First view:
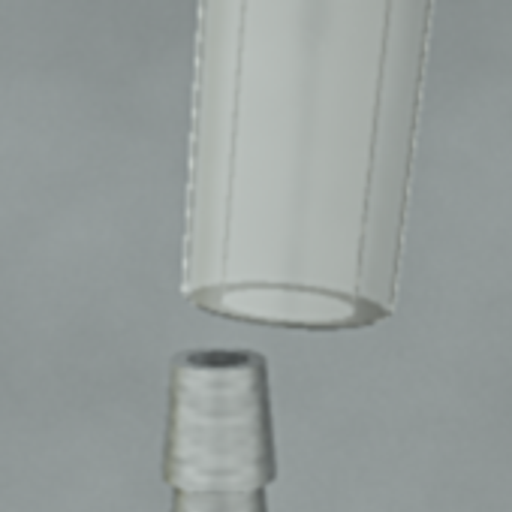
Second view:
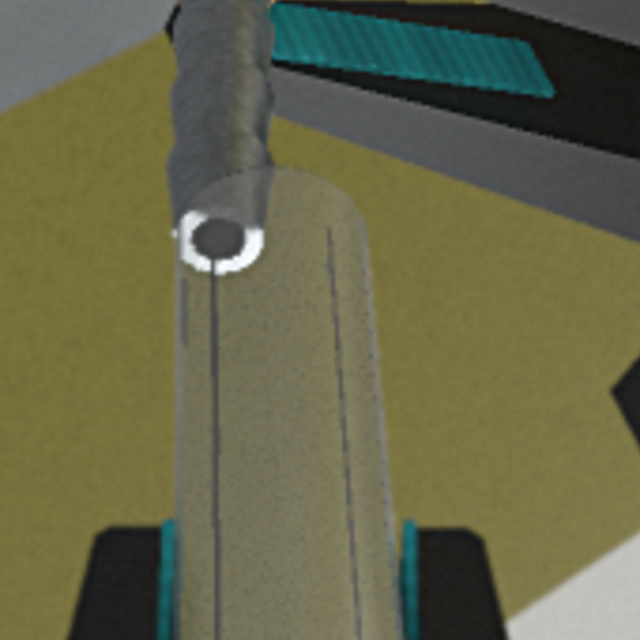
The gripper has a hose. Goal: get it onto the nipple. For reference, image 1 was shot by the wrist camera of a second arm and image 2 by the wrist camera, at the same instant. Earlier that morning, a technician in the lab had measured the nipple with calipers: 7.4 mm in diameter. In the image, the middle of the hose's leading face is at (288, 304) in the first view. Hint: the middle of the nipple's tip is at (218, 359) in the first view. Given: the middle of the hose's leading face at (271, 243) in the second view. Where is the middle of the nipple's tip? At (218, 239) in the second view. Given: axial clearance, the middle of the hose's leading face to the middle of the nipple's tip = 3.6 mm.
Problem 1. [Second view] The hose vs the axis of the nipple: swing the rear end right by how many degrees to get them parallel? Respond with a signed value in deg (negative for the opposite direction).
-2

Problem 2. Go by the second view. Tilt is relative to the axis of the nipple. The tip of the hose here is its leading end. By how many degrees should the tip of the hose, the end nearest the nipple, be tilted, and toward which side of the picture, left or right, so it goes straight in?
2° to the right

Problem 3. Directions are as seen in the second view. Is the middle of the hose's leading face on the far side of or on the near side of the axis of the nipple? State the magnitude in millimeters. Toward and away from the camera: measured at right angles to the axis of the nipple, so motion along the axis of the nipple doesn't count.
2.9 mm to the near side

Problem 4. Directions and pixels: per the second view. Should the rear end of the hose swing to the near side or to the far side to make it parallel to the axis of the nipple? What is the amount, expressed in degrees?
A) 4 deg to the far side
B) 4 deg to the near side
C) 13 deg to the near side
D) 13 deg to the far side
A
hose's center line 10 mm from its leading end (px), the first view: (305, 114)
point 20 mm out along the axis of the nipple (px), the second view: (212, 464)
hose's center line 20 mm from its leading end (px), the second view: (280, 461)
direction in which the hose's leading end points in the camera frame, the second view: [-0.04, -0.77, 0.64]
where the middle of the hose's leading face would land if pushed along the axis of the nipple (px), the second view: (271, 206)
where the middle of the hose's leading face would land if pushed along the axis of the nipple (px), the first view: (286, 367)
